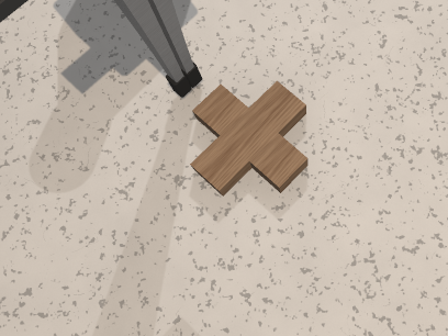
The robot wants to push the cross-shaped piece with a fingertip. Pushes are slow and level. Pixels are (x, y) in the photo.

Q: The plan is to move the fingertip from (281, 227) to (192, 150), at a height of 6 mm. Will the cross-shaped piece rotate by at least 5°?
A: Yes.
